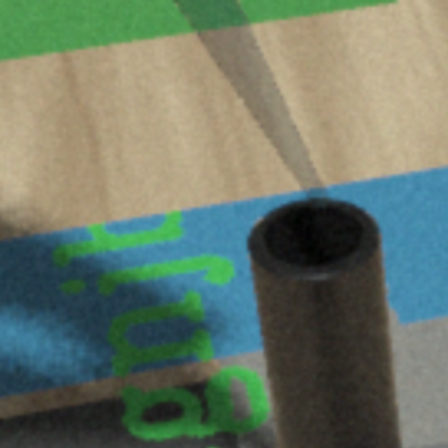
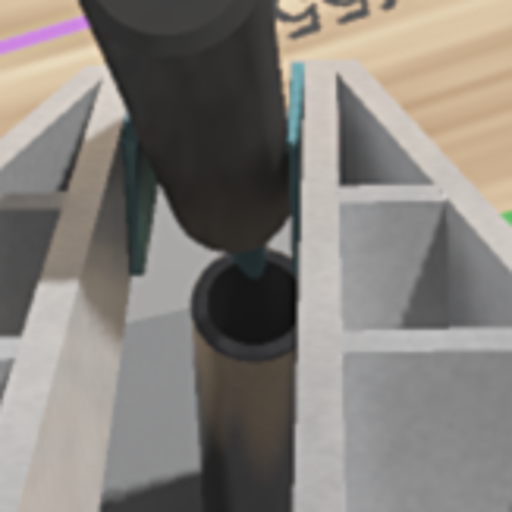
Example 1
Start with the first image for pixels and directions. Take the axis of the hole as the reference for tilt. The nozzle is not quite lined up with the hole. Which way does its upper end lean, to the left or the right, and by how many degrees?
To the left, 20°
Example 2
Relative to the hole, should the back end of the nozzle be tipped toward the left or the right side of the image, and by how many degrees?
Toward the right side, 20 degrees
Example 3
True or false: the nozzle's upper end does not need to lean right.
false
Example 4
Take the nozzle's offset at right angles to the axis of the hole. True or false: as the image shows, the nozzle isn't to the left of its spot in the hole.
True
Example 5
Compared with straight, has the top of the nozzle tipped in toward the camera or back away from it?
It has tipped 8 degrees back away from the camera.
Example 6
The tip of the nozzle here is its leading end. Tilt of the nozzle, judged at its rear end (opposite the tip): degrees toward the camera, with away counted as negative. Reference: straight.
-8°
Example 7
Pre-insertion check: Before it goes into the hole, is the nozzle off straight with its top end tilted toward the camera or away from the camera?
Its top end is tilted 8° away from the camera.
